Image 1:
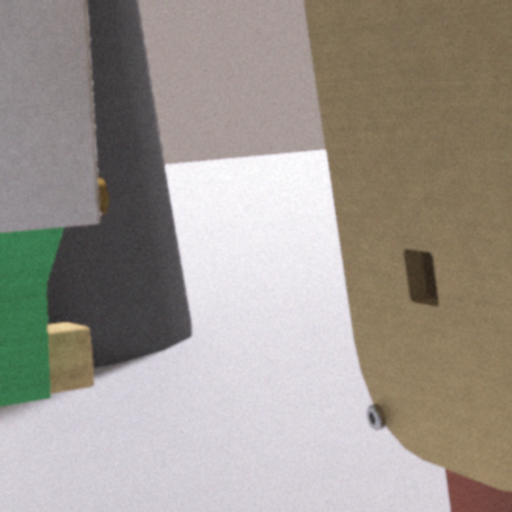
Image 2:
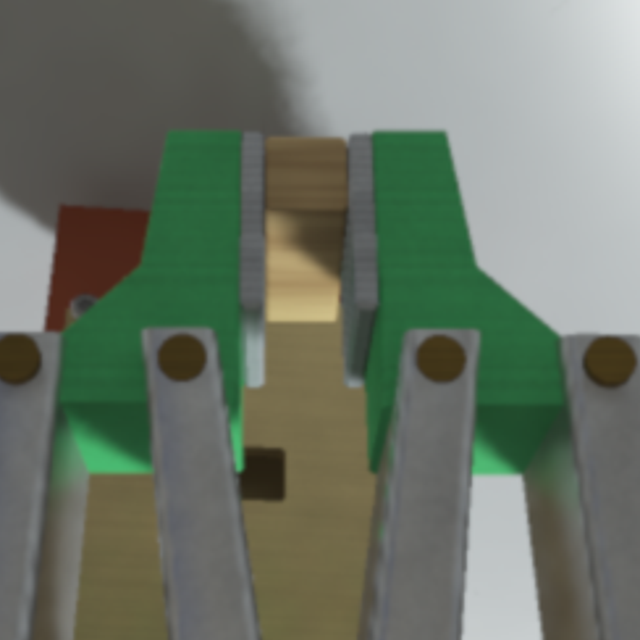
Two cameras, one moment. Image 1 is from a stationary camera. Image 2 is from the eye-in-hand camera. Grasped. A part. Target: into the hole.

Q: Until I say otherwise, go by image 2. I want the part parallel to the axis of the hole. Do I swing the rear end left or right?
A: Right
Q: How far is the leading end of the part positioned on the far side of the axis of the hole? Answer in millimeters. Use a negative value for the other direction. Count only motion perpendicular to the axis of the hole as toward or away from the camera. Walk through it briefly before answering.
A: Image 2: tip at (300, 289), hole at (257, 473)
Image 1: tip at (80, 354), hole at (421, 277)
Let g be the gap along the axis, d the offset away from image 2's camera, and s the offset to the right in image 2
s ≈ 0.2 mm
In image 2 it looks 22.4 mm out along the axis: 0.41 g + 0.91 d = 22.4
In image 1 it looks 49.5 mm out along the axis: 0.86 g + 0.2 d + 0.46 s = 49.5
Solving: g = 57.8 mm, d = -1.4 mm
Answer: -1.4
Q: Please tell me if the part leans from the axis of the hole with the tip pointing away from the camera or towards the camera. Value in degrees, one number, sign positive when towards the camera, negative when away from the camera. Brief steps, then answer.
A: If it were straight, the part would be seen about 32° from end-on
It's seen about 25° from end-on
Its rear end leans 32 - 25 = 7° towards the camera, so its tip points away from the camera
Answer: -7
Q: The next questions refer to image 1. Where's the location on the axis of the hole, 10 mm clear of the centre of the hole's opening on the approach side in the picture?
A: (368, 290)
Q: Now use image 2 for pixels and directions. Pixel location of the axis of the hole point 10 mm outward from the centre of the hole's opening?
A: (263, 446)
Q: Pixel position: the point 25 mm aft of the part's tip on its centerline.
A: (305, 187)
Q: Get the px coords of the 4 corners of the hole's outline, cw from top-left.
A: (229, 445), (285, 448), (285, 502), (227, 499)
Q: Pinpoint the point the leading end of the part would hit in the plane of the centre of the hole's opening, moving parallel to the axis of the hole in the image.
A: (256, 479)
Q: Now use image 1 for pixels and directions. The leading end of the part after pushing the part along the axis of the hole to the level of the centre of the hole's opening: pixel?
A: (420, 270)
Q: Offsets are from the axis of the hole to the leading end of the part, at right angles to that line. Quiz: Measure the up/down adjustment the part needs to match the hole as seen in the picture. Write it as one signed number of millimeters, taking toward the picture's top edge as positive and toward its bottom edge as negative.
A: -1.1 mm
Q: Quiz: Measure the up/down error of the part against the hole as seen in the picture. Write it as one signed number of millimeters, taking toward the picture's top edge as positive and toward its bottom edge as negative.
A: +1.1 mm
